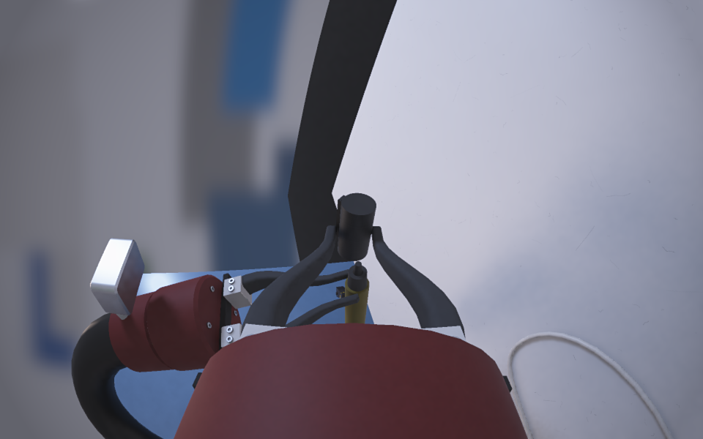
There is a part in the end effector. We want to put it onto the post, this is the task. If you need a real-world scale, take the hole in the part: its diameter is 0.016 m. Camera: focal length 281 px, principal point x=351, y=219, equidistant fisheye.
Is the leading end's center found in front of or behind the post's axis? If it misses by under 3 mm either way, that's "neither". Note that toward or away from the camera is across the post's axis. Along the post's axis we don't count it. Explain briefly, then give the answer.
Leading end at x=352, y=249, post at x=358, y=263
Gap along the axis ≈ 23.4 mm
Pushed straight on, it lands at x=352, y=272
Its miss has a component of 9.6 px toward the viewer
Scale that way ≈ 1.13 px/mm
Offset = 9.6 / 1.13 = 8.5 mm
So: In front
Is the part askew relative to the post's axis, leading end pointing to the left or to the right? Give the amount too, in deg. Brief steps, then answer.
Leading end at x=352, y=249
30 mm back along its center line: x=357, y=213
If it were straight, that would be at x=353, y=212
The difference has a component of 3.8 px to the right
At about 1.84 px/mm, that's 3.8 / 1.84 = 2.1 mm
Its tail end leans asin(2.1 / 30) = 4° that way, so its leading end points to the left
So: 4° left
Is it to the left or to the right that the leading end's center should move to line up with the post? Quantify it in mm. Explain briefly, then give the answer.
Leading end at x=352, y=249, post at x=358, y=263
Gap along the axis ≈ 23.4 mm
Pushed straight on, it lands at x=352, y=272
Its miss has a component of 6.0 px to the left
Scale that way ≈ 1.46 px/mm
Offset = 6.0 / 1.46 = 4.1 mm
So: 4.1 mm right
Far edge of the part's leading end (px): x=353, y=239
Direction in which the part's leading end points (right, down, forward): [-0.09, 0.74, 0.67]
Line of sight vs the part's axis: 42°
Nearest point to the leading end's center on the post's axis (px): x=359, y=240
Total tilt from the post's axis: 4°
